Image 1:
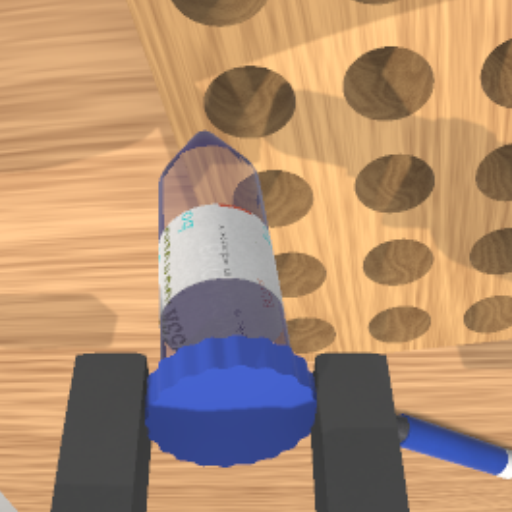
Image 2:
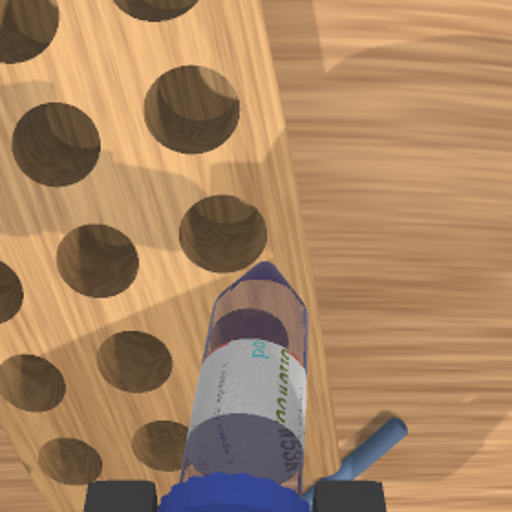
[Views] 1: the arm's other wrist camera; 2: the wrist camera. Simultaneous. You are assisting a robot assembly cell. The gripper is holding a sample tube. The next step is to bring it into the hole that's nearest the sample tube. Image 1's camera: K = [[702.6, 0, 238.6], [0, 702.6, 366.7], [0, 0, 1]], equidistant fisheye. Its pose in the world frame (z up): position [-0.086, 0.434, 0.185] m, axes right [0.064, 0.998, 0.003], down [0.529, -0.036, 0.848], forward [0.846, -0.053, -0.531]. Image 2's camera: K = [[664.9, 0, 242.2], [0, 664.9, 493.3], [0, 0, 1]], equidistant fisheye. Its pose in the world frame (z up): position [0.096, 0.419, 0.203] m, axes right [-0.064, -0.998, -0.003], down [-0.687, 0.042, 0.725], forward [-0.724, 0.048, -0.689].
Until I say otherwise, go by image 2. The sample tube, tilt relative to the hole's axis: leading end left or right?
Right
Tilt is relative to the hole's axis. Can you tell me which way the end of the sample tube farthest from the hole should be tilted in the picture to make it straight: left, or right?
Right
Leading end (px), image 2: [265, 270]
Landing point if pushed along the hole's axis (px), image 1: [206, 98]
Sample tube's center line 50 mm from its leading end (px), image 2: [248, 417]
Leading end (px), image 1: [204, 140]
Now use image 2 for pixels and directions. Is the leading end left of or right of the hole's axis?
Right
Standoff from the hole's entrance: 17.2 mm
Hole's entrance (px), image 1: [249, 103]
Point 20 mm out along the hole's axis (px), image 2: [220, 268]
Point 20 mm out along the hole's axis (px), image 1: [250, 153]
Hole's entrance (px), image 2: [222, 235]
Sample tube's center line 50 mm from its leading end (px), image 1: [218, 286]
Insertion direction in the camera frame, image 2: [0.00, -0.73, 0.69]
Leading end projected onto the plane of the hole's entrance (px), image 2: [263, 241]
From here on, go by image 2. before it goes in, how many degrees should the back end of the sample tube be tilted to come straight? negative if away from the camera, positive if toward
+7°
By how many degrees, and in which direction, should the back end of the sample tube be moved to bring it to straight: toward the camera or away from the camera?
7°, toward the camera
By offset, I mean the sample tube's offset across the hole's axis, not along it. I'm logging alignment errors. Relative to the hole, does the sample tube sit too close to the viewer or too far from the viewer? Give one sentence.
It sits too far from the viewer.
